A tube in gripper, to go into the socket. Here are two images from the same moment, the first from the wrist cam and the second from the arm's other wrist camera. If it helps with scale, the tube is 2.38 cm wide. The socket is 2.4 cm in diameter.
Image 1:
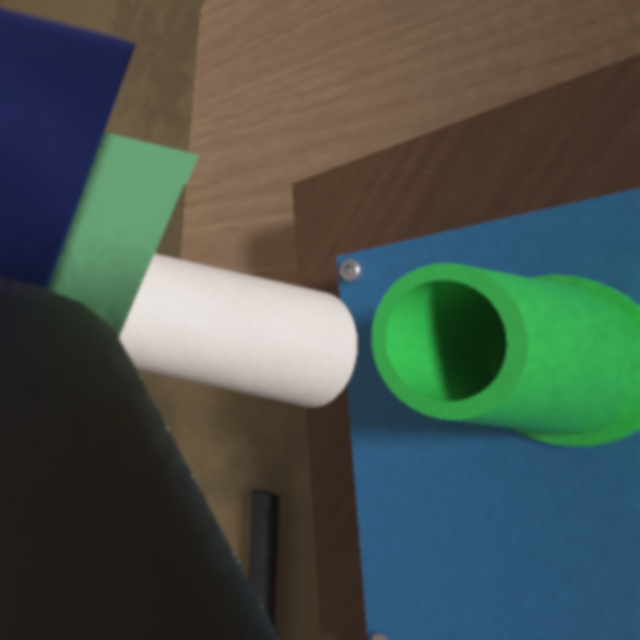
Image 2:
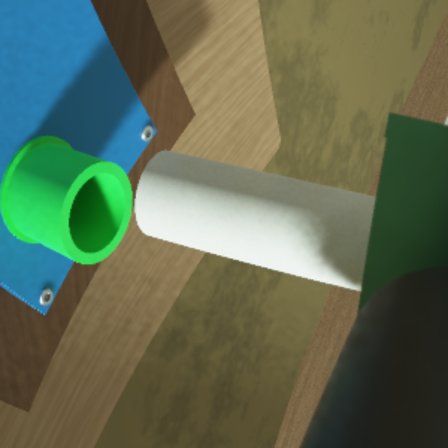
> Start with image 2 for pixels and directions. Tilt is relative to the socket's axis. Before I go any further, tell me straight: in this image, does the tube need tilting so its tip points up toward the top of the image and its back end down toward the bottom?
Yes
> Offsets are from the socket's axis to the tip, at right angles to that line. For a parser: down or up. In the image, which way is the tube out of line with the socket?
up
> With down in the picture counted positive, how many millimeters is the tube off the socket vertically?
-11.5 mm
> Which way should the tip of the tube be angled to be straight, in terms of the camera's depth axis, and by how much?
Away from the camera, 7°
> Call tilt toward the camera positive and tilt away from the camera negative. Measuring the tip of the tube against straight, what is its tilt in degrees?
+7°
